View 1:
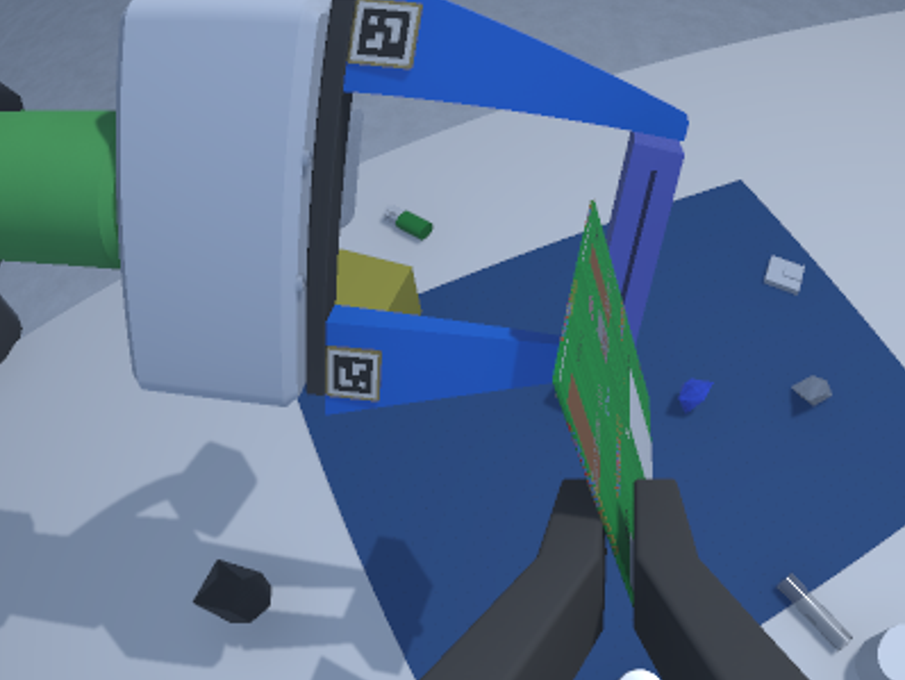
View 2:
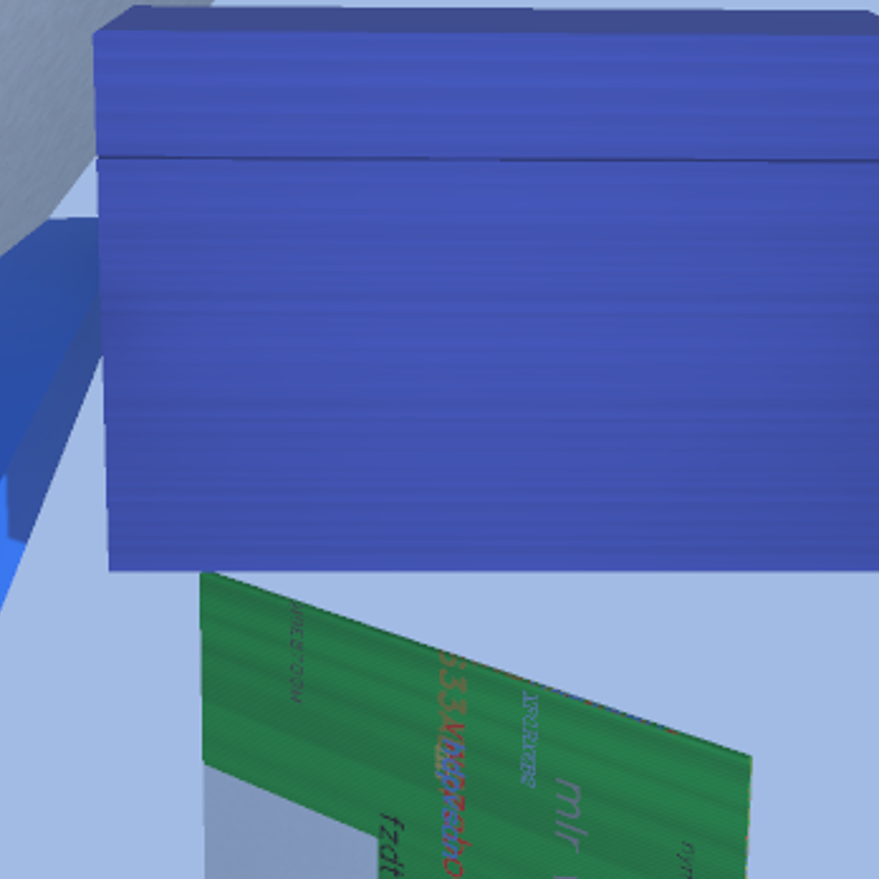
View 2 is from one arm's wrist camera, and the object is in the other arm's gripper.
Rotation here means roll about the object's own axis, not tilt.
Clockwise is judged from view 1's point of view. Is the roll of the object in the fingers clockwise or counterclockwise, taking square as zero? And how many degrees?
Counterclockwise, 14°
